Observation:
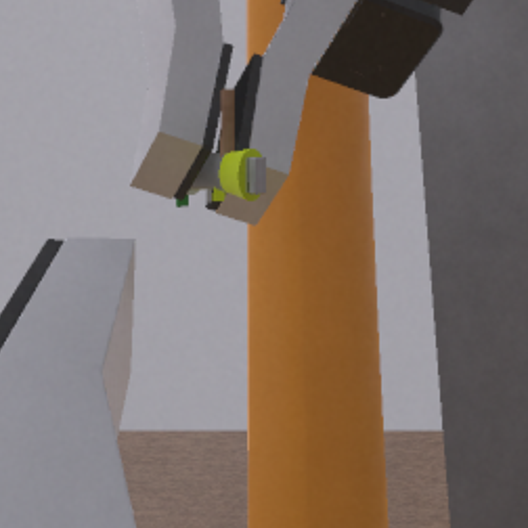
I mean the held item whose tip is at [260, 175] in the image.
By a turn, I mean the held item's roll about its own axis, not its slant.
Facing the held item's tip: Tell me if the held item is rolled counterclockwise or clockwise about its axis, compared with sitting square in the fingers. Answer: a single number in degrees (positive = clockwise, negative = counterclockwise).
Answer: -19
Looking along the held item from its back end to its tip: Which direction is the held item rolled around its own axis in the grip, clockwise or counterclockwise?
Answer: Clockwise
